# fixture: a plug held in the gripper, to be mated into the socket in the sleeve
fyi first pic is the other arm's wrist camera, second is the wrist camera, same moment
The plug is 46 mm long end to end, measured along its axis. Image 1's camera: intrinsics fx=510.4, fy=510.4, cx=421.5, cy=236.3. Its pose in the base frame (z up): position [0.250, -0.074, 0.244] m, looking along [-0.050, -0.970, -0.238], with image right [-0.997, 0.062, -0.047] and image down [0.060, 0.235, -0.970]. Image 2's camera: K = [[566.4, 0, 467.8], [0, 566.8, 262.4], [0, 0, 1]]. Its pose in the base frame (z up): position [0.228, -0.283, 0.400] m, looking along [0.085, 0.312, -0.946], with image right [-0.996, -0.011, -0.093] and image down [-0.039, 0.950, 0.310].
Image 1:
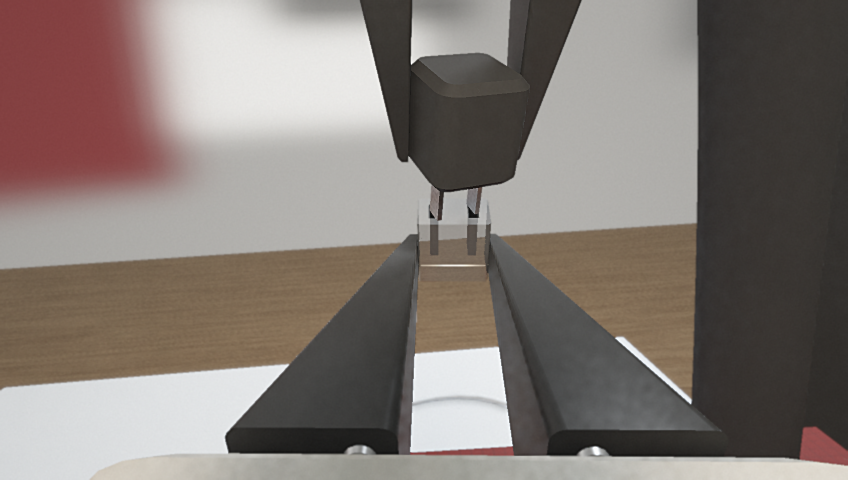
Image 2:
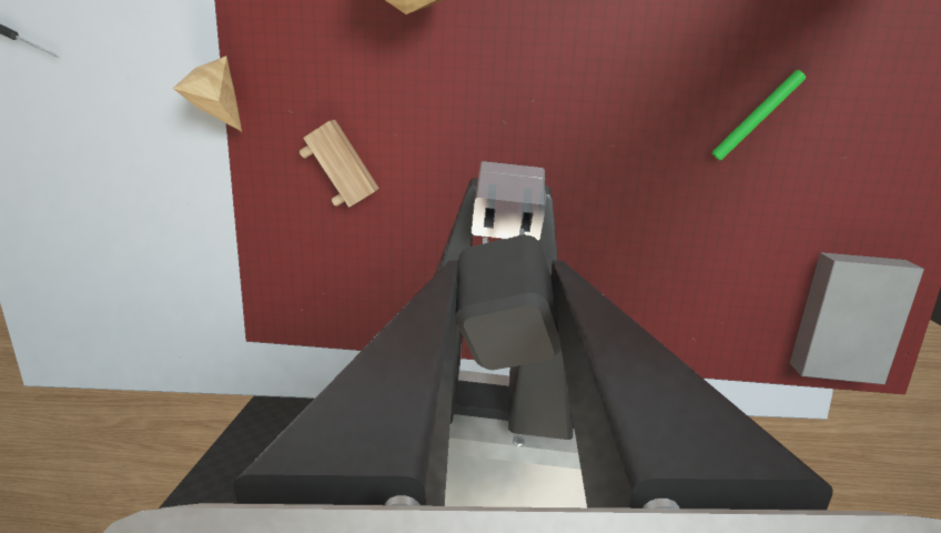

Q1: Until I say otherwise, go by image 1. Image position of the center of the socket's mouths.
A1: (453, 211)
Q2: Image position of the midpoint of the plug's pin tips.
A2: (454, 212)
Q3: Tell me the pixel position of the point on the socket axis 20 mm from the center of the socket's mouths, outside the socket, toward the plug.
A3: (454, 155)
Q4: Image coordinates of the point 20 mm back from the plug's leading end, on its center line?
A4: (459, 155)
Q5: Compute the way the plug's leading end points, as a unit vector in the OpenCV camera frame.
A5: [-0.05, 0.81, 0.58]
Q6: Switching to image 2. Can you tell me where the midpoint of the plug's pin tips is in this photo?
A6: (505, 239)
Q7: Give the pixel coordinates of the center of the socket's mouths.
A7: (507, 220)
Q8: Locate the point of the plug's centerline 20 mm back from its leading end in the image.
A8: (507, 278)
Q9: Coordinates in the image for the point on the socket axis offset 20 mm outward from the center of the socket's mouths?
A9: (505, 257)
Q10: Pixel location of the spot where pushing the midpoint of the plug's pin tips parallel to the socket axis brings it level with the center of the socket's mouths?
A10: (505, 234)
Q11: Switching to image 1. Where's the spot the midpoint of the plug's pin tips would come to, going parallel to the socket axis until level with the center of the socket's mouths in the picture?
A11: (454, 221)
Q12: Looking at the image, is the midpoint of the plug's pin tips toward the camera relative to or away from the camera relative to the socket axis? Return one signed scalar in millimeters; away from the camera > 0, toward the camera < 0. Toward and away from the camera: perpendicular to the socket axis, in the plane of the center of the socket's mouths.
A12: -5.9
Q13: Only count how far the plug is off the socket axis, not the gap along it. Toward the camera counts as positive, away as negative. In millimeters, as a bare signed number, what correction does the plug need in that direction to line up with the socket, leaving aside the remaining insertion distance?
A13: -5.9
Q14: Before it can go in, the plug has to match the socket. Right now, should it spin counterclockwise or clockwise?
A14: clockwise
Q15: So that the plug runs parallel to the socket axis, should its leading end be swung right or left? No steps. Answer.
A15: right
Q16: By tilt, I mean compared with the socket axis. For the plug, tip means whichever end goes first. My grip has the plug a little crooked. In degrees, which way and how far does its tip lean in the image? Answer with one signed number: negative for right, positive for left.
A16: 4°
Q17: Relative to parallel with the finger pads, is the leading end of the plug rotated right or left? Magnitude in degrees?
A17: 0°
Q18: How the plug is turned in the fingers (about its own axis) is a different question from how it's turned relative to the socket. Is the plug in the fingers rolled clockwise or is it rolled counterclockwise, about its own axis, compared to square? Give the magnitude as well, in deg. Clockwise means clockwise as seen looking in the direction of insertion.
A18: 17° counterclockwise
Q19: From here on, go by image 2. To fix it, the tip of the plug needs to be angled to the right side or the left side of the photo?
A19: It needs to be angled to the right side.
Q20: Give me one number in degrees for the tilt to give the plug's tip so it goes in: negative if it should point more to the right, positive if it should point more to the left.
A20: -4°
